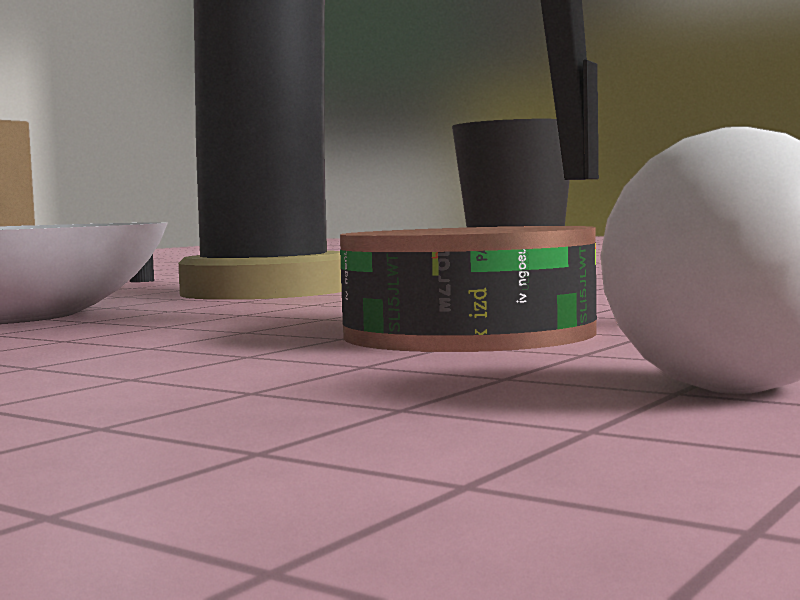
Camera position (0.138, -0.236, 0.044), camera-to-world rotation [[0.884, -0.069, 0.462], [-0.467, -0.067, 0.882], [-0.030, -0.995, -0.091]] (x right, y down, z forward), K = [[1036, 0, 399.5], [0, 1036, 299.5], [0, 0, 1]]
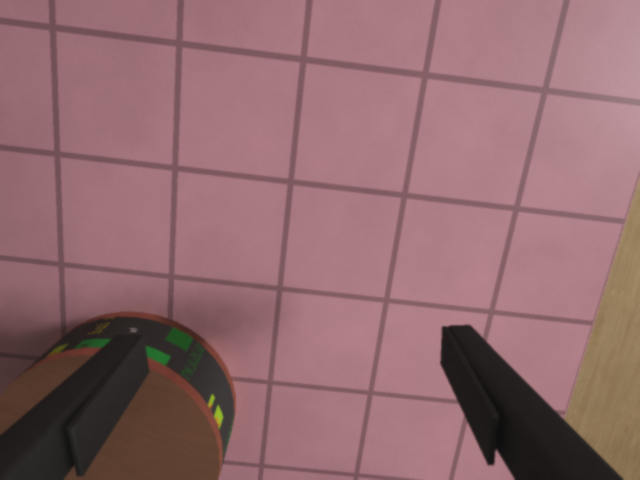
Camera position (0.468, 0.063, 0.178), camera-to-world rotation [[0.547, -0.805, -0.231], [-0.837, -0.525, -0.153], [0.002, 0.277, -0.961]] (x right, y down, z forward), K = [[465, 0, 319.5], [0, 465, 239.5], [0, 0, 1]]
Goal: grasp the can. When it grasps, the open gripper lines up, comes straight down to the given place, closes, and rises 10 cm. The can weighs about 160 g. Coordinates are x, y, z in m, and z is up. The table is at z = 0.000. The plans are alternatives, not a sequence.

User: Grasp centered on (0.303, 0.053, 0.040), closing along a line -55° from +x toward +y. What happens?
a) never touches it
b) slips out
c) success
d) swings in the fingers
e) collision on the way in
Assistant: a

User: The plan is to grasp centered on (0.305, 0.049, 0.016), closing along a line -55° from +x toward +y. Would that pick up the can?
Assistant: Yes

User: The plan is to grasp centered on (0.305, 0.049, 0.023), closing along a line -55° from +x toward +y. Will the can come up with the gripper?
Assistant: Yes.

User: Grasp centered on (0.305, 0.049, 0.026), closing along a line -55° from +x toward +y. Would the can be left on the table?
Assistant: No.
